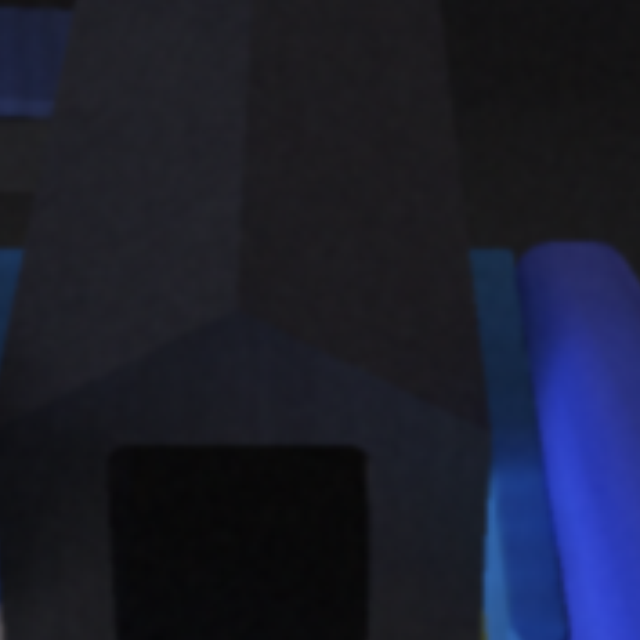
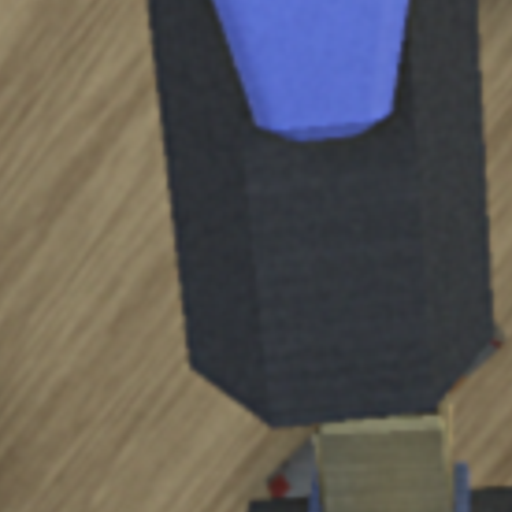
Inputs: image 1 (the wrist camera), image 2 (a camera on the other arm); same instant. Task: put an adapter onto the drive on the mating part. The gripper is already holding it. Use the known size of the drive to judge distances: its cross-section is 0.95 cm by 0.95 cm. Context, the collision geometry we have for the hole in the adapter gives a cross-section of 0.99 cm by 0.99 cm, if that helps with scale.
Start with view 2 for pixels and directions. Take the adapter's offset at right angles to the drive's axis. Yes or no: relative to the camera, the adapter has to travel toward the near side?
No
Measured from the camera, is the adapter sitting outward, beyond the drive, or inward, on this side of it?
Inward
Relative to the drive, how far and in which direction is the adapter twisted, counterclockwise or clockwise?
It's twisted 6° counterclockwise.
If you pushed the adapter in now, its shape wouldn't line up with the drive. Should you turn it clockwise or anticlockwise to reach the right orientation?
Turn it clockwise.
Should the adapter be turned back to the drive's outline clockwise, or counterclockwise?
clockwise
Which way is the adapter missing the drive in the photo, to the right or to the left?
It's missing it to the left.
